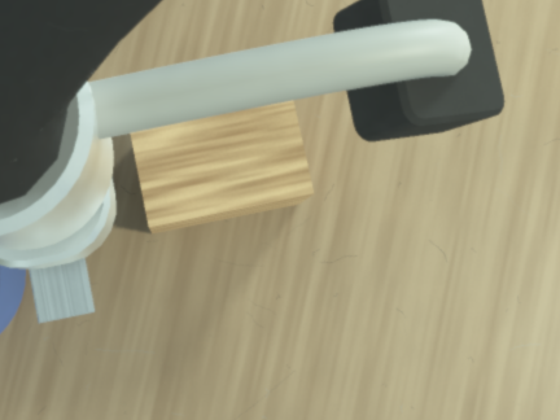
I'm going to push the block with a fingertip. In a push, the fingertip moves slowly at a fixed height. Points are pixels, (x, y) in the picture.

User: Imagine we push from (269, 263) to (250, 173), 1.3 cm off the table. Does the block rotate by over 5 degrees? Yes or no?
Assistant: Yes
